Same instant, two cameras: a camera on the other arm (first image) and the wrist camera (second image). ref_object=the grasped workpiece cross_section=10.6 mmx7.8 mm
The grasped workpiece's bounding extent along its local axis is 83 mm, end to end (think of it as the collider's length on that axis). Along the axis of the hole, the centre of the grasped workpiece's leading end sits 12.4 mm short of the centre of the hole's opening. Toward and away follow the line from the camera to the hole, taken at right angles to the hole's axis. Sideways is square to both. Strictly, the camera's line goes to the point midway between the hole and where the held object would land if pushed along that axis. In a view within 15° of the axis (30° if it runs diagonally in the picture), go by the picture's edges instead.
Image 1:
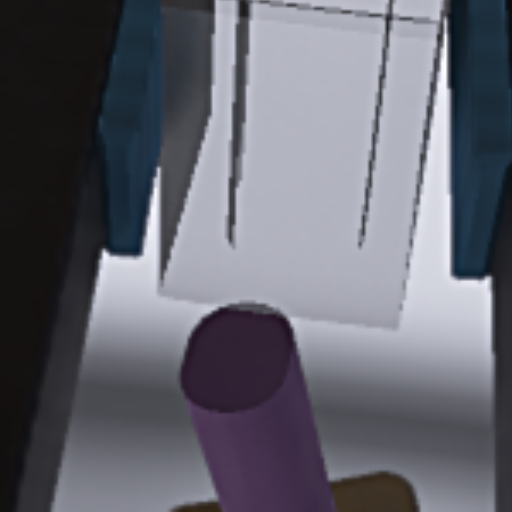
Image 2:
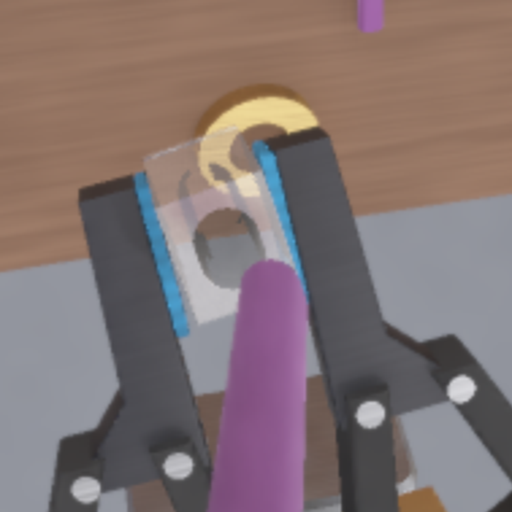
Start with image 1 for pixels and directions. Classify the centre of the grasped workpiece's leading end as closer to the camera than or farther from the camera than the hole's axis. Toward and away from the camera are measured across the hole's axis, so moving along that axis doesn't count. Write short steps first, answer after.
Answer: Image 1: tip at [236, 356], hole at [298, 215]
Image 2: tip at [273, 296], hole at [229, 249]
Let g be the gap along the axis, d the offset away from image 1's camera, and s the offset to the right in image 1
s ≈ -3.5 mm
In image 1 it looks 10.9 mm out along the axis: 0.68 g - 0.74 d - 0.02 s = 10.9
In image 2 it looks 7.8 mm out along the axis: 0.34 g - 0.93 d - 0.13 s = 7.8
Solving: g = 12.2 mm, d = -3.4 mm
Answer: Closer
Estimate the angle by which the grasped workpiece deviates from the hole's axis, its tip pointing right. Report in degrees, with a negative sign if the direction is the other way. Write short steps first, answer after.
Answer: Tip at [236, 356]
20 mm back along its center line: [277, 499]
If it were straight, that would be at [228, 496]
The difference has a component of 49.0 px right
At about 12.5 px/mm, that's 49.0 / 12.5 = 3.9 mm
Its rear end leans asin(3.9 / 20) = 11° that way, so its tip points left
Answer: -11
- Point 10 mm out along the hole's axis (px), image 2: [239, 273]
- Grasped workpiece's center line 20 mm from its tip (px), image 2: [268, 367]
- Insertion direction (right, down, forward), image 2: [-0.09, -0.36, 0.93]
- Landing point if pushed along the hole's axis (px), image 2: [259, 264]
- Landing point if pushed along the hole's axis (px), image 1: [243, 247]
